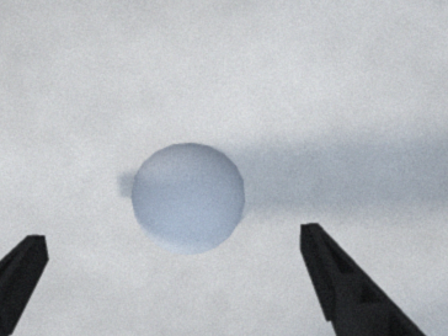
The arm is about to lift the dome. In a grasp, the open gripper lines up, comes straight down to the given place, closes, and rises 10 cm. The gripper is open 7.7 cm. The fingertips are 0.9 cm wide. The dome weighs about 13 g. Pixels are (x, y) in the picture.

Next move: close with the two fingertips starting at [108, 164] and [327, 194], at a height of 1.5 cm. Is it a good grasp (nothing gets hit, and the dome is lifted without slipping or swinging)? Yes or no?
No
